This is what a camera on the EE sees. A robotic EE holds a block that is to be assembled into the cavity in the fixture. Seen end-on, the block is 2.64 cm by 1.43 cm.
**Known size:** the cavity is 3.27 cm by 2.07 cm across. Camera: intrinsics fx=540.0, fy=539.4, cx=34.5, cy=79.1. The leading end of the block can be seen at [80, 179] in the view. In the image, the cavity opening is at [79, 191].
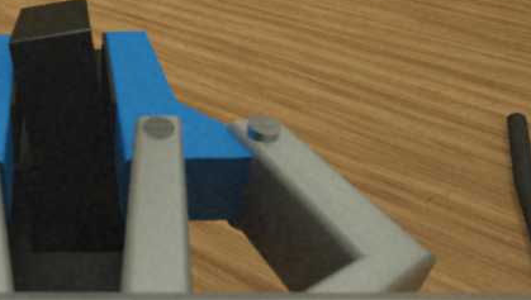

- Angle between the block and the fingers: 105°
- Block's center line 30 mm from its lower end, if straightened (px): [80, 61]
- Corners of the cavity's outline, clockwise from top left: [35, 143], [119, 142], [135, 252], [30, 252]
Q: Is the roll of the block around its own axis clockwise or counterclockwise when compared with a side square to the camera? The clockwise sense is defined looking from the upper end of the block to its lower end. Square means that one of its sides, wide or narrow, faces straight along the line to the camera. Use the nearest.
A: Clockwise
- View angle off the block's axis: 60°
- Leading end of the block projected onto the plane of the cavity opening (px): [80, 198]
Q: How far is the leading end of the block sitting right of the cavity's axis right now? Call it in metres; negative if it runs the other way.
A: 0.0001
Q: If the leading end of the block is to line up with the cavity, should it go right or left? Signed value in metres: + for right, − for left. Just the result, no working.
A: -0.0001
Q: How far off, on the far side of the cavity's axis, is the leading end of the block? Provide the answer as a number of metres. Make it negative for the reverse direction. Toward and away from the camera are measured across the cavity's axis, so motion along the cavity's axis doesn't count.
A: -0.0020
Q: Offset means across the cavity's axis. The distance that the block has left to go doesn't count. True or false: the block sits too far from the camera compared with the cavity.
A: False
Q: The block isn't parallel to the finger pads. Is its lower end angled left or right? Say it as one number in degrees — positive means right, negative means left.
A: 8
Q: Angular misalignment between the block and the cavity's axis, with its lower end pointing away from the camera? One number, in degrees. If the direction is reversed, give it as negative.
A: -14
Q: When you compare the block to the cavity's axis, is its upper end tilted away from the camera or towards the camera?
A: Away
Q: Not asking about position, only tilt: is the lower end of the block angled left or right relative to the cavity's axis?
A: Right
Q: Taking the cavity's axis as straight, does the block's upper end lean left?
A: Yes
